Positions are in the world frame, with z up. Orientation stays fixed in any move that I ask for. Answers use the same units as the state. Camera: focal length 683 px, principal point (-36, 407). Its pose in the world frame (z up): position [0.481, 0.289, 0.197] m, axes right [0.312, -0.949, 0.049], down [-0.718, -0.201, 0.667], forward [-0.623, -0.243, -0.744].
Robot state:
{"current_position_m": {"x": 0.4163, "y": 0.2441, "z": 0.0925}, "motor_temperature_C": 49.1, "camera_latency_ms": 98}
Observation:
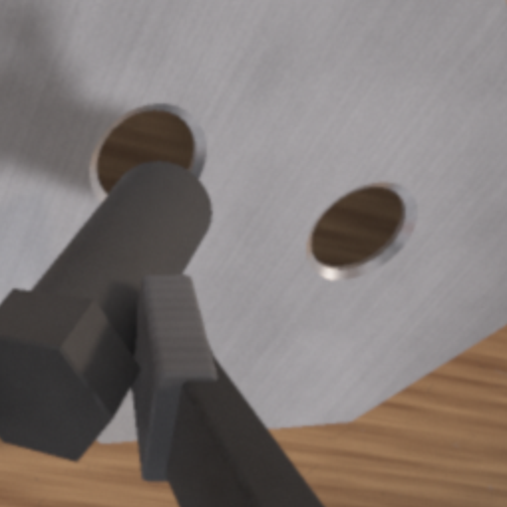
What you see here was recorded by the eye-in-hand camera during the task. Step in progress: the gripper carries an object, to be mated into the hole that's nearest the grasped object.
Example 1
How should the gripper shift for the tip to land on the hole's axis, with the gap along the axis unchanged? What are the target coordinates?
{"x": 0.4210, "y": 0.2458, "z": 0.0925}
